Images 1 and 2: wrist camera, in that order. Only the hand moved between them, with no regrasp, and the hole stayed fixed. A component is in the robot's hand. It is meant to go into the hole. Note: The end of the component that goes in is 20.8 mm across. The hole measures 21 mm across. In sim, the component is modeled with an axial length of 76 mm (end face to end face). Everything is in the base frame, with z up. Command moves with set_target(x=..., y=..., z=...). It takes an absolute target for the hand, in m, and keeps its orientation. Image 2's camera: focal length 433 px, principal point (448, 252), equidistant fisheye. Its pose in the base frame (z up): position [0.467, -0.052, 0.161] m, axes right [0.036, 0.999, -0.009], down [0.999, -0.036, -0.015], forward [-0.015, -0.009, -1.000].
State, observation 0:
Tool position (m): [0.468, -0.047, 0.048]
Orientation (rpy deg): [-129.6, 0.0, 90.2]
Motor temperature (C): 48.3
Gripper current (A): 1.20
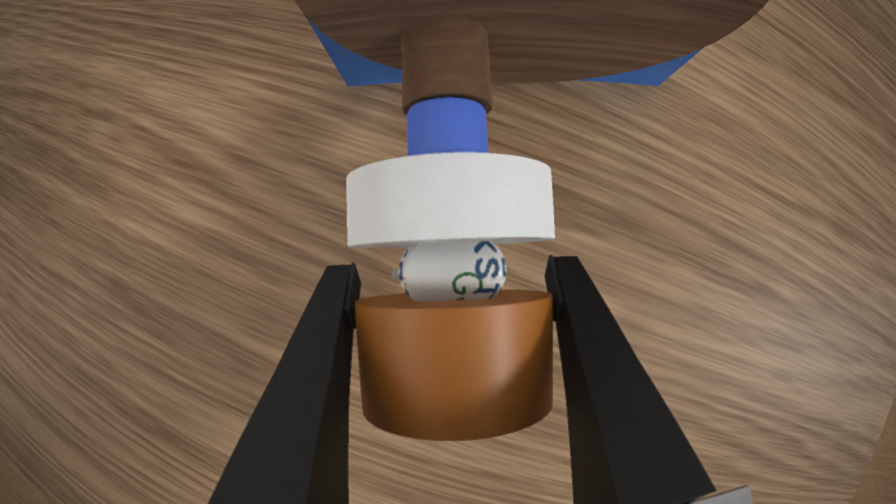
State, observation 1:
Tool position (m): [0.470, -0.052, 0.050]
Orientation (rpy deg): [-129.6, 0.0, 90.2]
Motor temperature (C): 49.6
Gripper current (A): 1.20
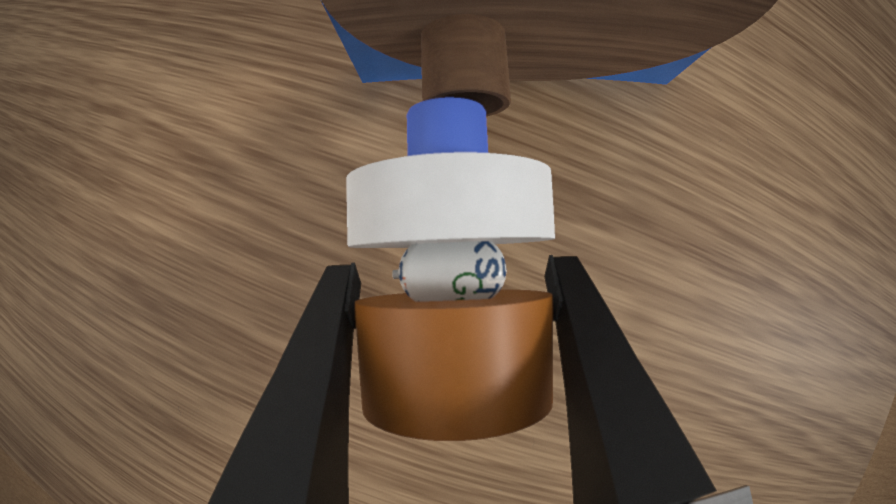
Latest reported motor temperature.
49.6 C
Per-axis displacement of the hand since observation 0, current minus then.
[0.002, -0.005, 0.002]
